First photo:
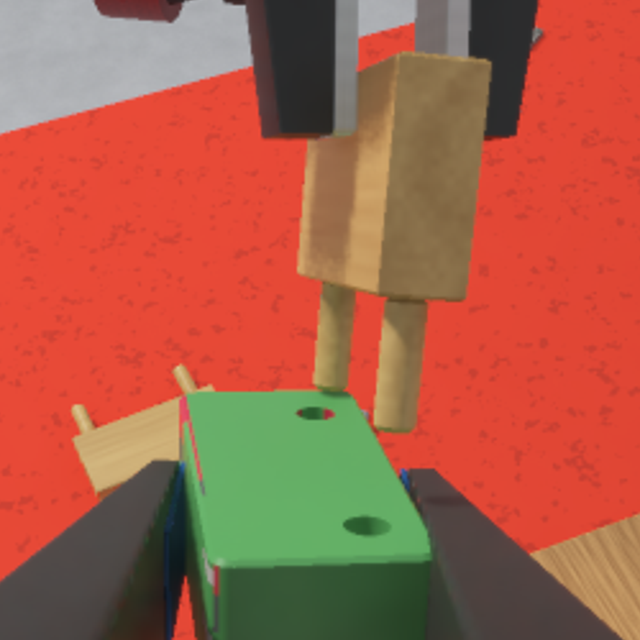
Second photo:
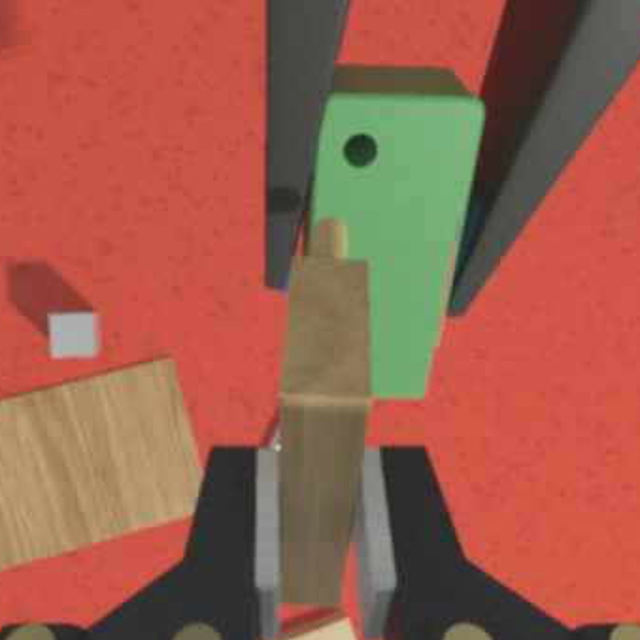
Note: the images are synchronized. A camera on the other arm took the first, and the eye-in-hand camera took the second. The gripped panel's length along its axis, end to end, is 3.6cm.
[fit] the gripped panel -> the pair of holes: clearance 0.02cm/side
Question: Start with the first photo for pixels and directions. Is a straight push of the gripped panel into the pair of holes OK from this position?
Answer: No. Tilt the gripped panel's tail end 2° to the left and 12° toward the viewer, pivoting on its leading end. Shift the gripped panel 2.0 mm to the left and 8.7 mm toward the viewer. Then slide it straight in.
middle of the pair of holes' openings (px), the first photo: [338, 464]
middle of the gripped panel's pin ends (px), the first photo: [358, 408]
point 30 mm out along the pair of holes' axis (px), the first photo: [351, 188]
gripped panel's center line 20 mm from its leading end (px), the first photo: [374, 230]
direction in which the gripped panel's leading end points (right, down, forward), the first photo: [-0.08, 0.97, 0.23]
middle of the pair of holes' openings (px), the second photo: [349, 261]
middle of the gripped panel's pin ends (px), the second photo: [323, 319]
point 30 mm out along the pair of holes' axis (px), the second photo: [373, 376]
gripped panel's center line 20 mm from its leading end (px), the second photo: [319, 419]
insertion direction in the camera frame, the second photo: [-0.01, -0.59, 0.81]
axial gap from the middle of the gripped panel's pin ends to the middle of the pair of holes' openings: 3.6 mm
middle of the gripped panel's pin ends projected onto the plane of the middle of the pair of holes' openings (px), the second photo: [322, 308]
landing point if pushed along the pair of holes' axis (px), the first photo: [357, 437]
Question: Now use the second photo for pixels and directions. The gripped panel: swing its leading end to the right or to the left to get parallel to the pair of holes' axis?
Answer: left
